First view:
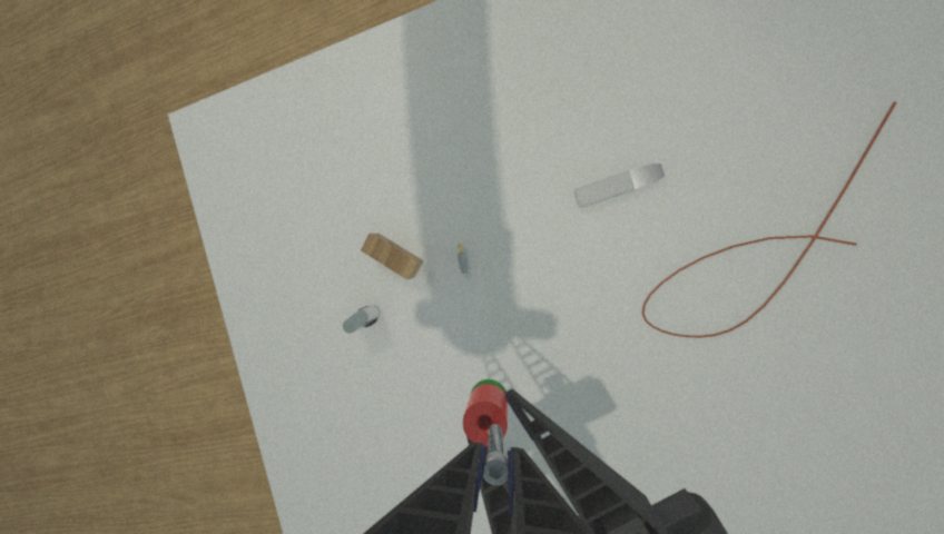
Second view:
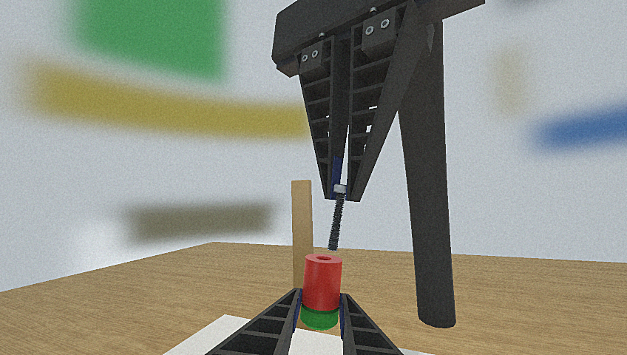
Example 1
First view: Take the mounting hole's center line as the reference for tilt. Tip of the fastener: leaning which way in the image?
Left
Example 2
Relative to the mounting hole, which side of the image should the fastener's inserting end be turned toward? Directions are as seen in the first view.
Right
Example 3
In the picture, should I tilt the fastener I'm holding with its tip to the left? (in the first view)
No
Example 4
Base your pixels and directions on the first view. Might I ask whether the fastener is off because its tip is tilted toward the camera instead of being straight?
No
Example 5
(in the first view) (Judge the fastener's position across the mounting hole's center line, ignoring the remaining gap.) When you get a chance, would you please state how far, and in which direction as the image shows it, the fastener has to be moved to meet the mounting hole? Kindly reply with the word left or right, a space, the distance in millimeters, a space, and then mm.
left 5.1 mm
